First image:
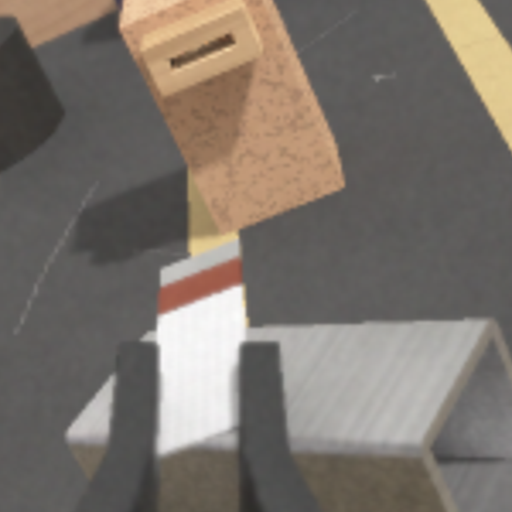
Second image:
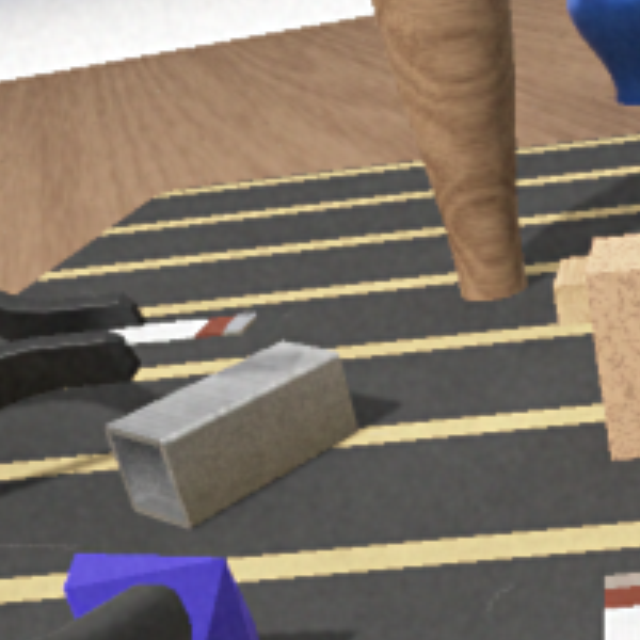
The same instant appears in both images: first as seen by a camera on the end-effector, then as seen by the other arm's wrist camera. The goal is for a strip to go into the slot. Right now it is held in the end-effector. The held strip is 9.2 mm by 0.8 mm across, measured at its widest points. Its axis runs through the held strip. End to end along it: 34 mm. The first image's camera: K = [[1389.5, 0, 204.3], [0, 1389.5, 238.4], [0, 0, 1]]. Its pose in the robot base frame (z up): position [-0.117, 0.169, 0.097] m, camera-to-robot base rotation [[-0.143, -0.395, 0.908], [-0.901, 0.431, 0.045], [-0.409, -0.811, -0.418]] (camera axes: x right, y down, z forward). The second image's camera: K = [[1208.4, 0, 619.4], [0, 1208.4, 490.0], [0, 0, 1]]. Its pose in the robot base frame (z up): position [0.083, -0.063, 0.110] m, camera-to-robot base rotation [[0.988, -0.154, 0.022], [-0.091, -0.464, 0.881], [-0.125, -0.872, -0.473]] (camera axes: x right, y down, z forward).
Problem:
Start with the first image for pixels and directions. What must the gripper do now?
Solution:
It's lined up and straight, so push it straight in.
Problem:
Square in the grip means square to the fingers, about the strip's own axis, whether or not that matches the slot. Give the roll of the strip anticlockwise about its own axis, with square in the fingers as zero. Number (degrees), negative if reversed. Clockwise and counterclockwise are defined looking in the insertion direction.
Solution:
+24.1
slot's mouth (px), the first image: (201, 53)
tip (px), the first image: (201, 256)
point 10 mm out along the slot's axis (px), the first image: (201, 76)
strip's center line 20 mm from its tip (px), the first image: (199, 355)
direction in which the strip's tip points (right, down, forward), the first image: [0.01, -0.46, 0.89]
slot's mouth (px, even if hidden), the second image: (561, 291)
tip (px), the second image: (248, 323)
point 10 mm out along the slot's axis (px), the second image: (511, 296)
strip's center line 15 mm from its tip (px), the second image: (179, 330)
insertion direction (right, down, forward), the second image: [0.99, -0.08, -0.12]
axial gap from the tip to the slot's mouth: 0.0647 m
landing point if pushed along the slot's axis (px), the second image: (561, 292)
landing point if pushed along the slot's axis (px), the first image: (202, 53)
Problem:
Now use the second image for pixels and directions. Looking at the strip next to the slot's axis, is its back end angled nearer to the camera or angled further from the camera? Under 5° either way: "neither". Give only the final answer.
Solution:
neither
